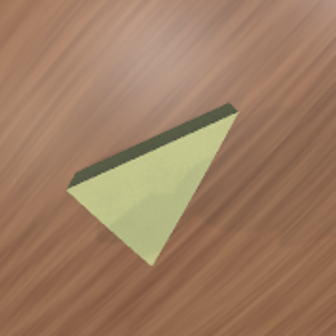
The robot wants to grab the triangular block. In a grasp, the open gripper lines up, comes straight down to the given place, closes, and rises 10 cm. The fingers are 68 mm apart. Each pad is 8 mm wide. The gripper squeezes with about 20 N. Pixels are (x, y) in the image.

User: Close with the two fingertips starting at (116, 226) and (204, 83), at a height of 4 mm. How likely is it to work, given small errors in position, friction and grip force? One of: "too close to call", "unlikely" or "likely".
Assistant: too close to call
